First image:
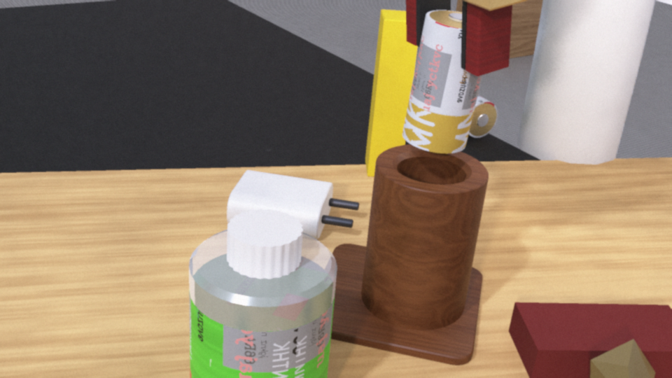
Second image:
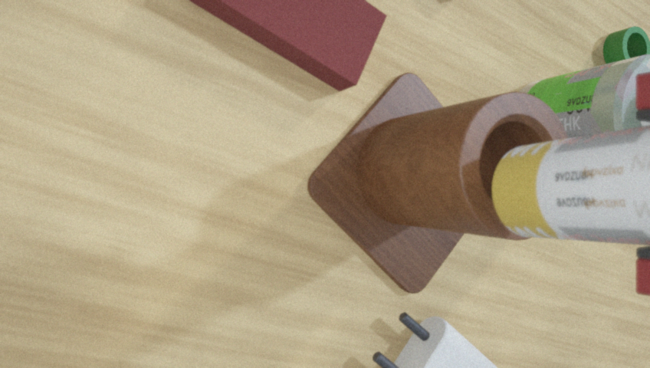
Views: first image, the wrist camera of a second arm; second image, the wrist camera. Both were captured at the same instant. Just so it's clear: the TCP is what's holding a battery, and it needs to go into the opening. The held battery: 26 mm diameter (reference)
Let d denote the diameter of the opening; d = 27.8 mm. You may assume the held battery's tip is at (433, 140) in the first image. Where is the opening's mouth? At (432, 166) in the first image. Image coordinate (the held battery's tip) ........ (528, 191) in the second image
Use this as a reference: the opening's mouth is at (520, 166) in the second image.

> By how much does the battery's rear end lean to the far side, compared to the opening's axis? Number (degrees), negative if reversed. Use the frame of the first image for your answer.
-1
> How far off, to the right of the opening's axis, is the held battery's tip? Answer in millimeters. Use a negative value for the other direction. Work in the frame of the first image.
-1
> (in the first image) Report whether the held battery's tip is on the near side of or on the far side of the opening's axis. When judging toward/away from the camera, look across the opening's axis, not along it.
far side
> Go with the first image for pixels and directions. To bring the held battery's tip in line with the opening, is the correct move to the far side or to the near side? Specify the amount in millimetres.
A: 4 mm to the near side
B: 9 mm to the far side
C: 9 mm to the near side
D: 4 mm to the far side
C
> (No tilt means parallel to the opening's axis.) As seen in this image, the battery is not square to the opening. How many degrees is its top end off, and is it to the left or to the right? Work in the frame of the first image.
4 degrees, to the right
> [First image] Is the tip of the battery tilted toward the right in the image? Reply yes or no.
no
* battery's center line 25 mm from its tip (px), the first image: (446, 82)
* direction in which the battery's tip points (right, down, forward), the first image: [-0.14, 0.87, 0.47]
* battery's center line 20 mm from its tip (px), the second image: (588, 188)
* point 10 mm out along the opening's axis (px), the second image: (547, 164)
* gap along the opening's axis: 8 mm
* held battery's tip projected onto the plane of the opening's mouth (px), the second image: (507, 190)
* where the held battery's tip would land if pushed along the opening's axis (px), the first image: (431, 157)
